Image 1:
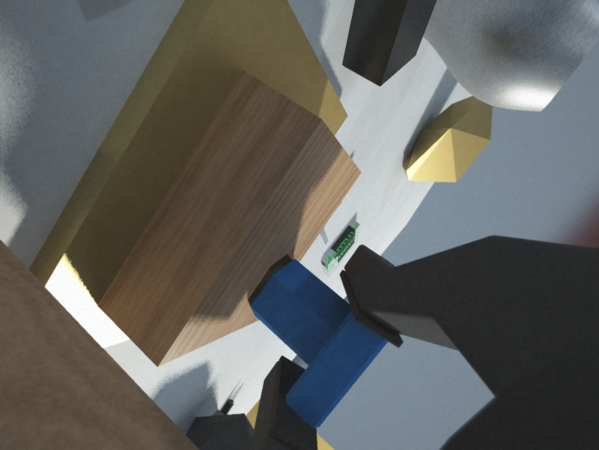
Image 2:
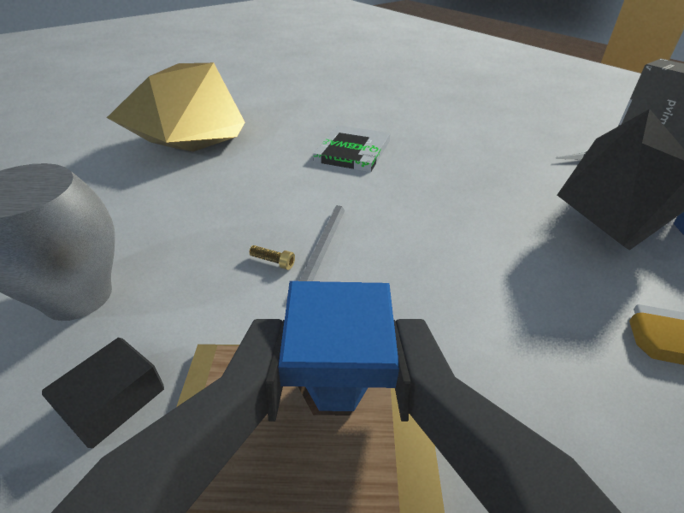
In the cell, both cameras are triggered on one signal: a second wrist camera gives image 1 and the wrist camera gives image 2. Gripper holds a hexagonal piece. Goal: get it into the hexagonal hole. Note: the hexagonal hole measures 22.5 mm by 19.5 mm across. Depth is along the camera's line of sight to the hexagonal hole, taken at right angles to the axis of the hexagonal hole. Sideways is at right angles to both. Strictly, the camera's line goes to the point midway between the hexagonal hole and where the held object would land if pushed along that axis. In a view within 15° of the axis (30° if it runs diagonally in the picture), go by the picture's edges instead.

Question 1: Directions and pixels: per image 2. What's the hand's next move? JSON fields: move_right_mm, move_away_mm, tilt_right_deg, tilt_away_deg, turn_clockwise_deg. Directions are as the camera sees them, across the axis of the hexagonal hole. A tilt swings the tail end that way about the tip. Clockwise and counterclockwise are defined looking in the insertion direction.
{"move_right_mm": -1.4, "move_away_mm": 0.2, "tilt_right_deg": -2, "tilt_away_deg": 1, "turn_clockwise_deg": 1}

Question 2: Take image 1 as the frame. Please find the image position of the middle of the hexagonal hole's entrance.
(272, 279)

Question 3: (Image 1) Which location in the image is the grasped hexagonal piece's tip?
(273, 286)

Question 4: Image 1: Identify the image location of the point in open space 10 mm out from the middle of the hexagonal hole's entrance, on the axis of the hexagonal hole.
(299, 301)

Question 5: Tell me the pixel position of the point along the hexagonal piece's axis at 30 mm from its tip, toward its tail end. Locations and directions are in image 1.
(354, 358)

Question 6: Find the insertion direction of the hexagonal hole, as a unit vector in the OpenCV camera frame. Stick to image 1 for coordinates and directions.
[-0.77, -0.57, 0.28]

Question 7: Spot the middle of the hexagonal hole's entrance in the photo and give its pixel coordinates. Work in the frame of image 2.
(332, 387)

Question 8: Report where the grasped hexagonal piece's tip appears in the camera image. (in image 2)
(336, 385)

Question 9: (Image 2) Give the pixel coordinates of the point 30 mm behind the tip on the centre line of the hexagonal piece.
(339, 325)

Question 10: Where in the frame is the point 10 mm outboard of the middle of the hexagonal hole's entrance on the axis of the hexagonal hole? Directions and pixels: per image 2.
(332, 368)

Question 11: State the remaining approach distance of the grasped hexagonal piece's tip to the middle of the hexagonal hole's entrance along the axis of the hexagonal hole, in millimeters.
1.4 mm

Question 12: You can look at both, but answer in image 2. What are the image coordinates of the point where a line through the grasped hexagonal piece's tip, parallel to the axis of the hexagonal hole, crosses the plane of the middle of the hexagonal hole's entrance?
(336, 387)

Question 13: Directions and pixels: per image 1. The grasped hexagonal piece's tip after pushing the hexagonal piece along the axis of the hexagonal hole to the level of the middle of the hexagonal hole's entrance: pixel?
(269, 283)
